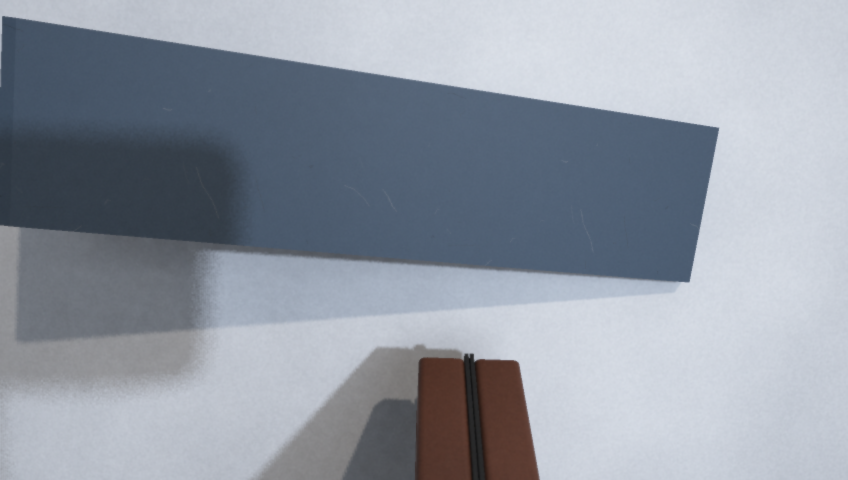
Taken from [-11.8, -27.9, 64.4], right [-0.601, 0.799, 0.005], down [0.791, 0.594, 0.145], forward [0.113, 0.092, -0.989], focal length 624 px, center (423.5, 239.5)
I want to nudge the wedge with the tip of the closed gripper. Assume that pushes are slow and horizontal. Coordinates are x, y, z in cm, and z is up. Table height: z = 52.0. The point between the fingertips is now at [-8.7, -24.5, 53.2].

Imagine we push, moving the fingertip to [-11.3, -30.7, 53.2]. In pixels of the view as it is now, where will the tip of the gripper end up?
[273, 74]

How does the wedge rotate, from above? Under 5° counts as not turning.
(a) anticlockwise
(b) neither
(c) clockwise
a

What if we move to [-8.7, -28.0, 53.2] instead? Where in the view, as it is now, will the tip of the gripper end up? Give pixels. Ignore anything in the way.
[316, 282]
